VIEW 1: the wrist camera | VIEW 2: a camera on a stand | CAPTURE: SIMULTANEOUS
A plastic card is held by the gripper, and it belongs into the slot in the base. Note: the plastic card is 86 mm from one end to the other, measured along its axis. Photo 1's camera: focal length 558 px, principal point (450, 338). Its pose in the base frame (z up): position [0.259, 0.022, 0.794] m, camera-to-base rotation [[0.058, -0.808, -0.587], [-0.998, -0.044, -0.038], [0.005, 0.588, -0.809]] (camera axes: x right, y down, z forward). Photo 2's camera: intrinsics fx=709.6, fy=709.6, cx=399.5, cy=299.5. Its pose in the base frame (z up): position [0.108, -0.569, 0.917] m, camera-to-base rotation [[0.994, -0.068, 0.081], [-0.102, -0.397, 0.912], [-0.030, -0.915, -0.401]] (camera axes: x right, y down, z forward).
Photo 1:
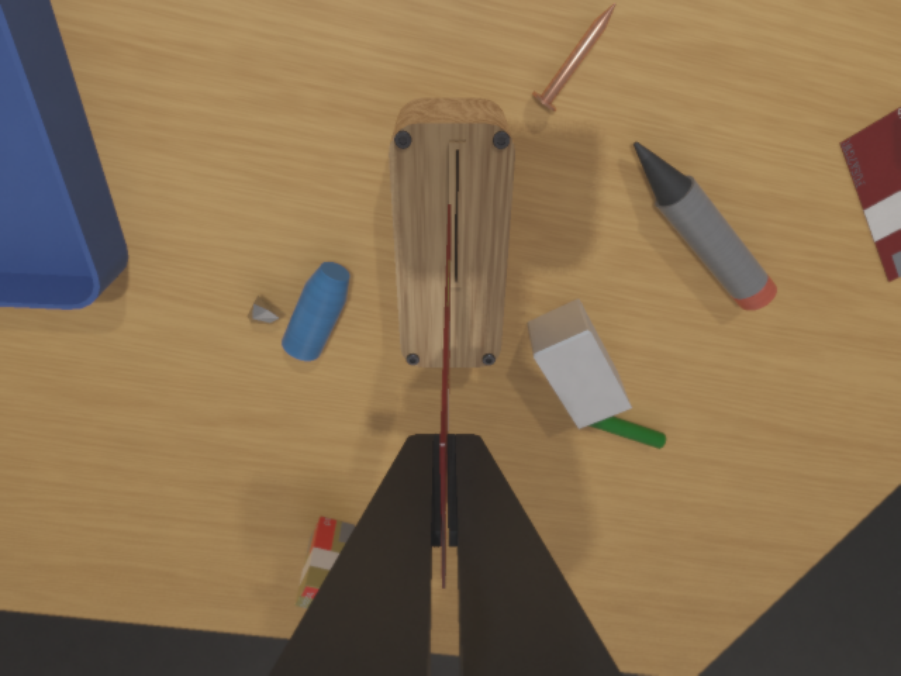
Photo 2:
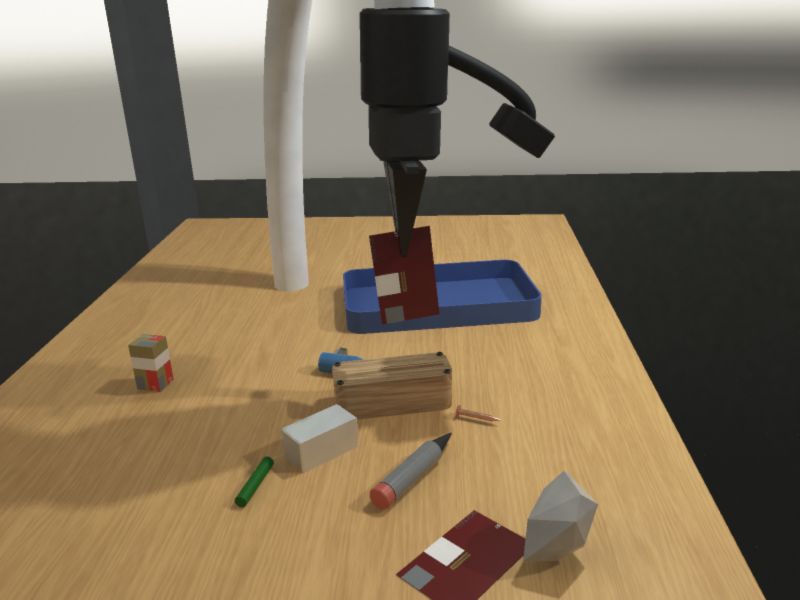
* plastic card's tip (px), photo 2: (410, 319)
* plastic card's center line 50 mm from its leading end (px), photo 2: (404, 268)

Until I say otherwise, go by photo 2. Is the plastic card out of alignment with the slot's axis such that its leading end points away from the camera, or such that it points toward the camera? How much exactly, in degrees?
0°
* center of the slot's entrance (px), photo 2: (412, 364)
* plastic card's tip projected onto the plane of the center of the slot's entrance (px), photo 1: (448, 221)

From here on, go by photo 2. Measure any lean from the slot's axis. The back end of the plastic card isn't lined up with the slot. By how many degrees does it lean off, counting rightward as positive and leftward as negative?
-5°

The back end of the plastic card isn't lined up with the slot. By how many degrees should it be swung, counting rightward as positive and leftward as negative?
+5°
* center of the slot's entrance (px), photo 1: (456, 221)
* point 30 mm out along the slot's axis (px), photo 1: (457, 258)

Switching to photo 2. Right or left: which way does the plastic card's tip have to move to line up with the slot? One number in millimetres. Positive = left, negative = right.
-1
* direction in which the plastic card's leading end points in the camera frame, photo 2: [0.12, 0.91, 0.40]
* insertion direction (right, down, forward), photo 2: [0.03, 0.92, 0.40]

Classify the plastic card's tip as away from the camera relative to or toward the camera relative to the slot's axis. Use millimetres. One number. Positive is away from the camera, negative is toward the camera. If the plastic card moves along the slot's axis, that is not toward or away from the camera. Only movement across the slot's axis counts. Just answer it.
3

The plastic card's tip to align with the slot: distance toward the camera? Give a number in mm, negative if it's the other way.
3
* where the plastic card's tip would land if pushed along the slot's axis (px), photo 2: (412, 362)
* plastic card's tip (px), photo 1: (449, 281)
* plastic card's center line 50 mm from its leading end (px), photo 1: (446, 397)

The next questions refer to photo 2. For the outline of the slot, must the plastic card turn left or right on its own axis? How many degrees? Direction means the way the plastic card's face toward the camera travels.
0°
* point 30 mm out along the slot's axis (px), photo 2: (411, 335)
